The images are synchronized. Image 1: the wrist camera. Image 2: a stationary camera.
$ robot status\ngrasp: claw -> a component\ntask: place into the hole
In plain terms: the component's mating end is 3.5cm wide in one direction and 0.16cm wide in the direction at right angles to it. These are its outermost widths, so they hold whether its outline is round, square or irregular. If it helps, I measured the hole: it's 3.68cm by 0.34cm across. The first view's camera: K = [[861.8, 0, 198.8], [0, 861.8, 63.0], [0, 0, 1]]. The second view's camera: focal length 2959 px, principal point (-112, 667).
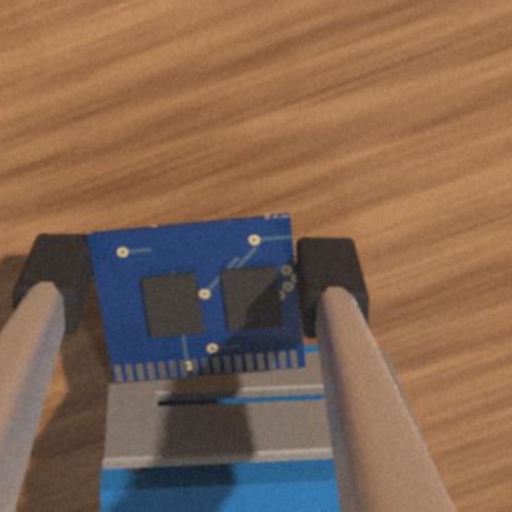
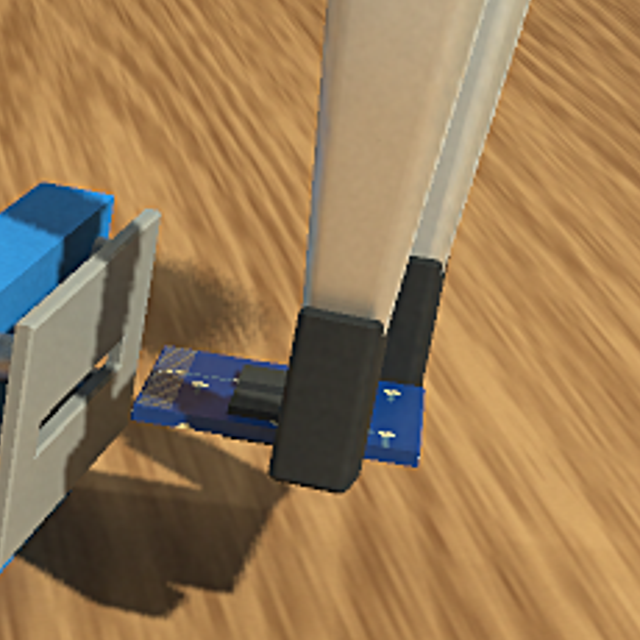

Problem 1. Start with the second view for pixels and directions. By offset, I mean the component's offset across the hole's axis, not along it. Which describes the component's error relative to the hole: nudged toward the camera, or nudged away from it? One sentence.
It's nudged away from the camera.
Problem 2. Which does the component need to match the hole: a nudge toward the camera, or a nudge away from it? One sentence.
It needs a nudge toward the camera.
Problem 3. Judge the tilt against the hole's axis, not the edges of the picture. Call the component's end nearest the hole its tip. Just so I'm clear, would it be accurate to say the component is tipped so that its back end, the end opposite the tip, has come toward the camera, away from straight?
No
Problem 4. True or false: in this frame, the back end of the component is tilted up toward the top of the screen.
True
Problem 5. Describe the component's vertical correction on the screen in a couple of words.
Move it down
